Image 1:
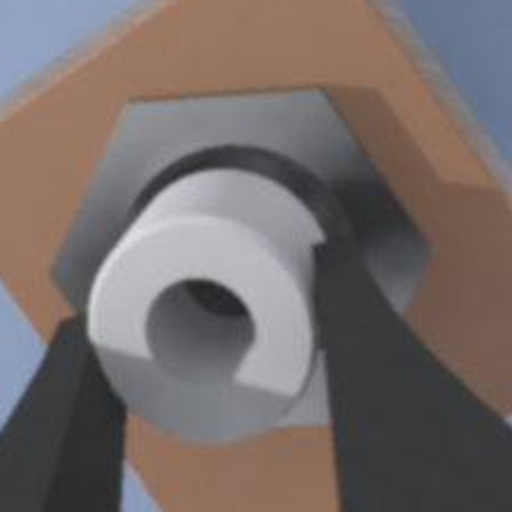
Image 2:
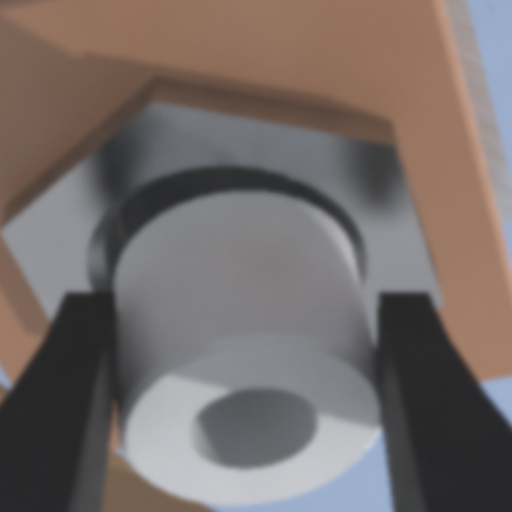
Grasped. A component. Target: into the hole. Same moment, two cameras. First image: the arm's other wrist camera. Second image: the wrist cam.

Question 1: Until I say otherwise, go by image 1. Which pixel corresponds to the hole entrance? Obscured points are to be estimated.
(237, 263)

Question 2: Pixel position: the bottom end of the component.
(229, 270)

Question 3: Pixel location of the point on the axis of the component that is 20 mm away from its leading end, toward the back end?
(201, 330)

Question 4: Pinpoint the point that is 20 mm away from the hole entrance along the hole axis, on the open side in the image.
(226, 318)

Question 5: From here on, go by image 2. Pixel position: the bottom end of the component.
(235, 278)

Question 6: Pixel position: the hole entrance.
(226, 269)

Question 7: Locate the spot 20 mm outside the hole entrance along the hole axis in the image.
(224, 411)

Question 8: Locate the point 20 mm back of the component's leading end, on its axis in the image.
(253, 423)

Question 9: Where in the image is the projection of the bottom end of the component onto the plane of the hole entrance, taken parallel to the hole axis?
(235, 268)

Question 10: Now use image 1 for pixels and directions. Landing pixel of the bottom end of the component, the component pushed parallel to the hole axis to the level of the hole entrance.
(230, 266)

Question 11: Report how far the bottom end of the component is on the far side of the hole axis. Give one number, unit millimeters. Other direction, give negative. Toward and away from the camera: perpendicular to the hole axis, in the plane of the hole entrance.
0.7

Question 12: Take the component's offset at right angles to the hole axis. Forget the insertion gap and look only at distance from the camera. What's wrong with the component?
Too far from the camera.

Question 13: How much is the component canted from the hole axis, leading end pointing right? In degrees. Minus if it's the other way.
5

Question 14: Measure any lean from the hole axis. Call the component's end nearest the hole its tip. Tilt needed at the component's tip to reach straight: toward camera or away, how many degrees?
Away, 3°

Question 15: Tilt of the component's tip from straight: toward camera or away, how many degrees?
Toward, 3°
